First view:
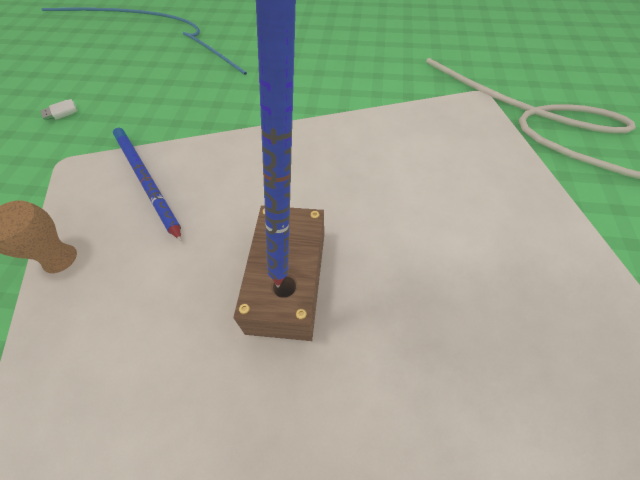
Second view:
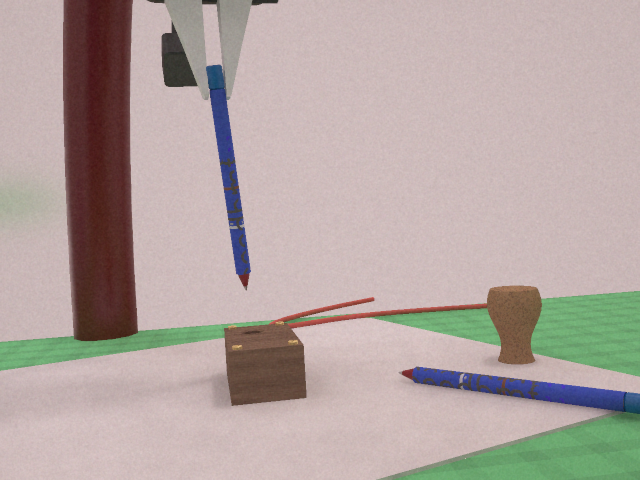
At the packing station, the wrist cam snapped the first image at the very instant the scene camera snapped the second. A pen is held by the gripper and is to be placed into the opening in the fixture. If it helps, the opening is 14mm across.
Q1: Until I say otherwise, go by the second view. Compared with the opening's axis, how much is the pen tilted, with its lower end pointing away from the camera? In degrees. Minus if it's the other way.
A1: 12
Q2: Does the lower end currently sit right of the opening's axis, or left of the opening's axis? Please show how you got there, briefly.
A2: Lower end at (246, 290), opening at (252, 331)
Gap along the axis ≈ 26.4 mm
Pushed straight in, it lands at (248, 328)
Its miss has a component of 3.7 px left
Scale that way ≈ 1.49 px/mm
Offset = 3.7 / 1.49 = 2.5 mm
=> Left
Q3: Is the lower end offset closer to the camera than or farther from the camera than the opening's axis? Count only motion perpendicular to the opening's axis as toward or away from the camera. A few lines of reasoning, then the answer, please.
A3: The second view: lower end at (246, 290), opening at (252, 331)
The first view: lower end at (278, 286), opening at (284, 285)
Let g be the gap along the axis, d the offset away from the second view's camera, and s the offset to the right in the second view
s ≈ -2.5 mm
In the second view it looks 28.1 mm out along the axis: 0.98 g + 0.17 d = 28.1
In the first view it looks 0.6 mm out along the axis: 0.44 g - 0.81 d + 0.39 s = 0.6
Solving: g = 26.5 mm, d = 12.5 mm
=> Farther
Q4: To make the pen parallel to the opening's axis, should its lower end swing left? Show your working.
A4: Lower end at (246, 290)
50 mm back along its center line: (235, 219)
If it were straight, that would be at (241, 217)
The difference has a component of 5.8 px left
At about 1.5 px/mm, that's 5.8 / 1.5 = 3.9 mm
Its rear end leans asin(3.9 / 50) = 4° that way, so its lower end points right
=> Yes
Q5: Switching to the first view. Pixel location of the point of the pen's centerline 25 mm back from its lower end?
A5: (277, 254)
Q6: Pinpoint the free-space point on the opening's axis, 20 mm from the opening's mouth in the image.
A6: (280, 270)
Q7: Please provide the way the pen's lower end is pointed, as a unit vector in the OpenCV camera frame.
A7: [-0.08, 0.68, 0.73]
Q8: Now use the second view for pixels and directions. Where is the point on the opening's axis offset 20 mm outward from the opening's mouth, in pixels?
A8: (250, 301)
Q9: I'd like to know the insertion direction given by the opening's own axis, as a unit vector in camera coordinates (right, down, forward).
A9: [0.06, 1.00, 0.04]
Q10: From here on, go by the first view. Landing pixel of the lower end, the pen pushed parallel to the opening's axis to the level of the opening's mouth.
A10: (283, 305)
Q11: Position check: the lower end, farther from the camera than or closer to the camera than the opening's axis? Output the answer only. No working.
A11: Closer
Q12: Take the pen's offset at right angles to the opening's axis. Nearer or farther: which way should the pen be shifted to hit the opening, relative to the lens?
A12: Farther
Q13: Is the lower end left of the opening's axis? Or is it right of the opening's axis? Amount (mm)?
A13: 3.4 mm left
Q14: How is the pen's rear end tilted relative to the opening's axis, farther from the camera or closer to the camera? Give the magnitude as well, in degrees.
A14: 8 degrees farther
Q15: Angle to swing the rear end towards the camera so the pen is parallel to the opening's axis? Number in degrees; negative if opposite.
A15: 8
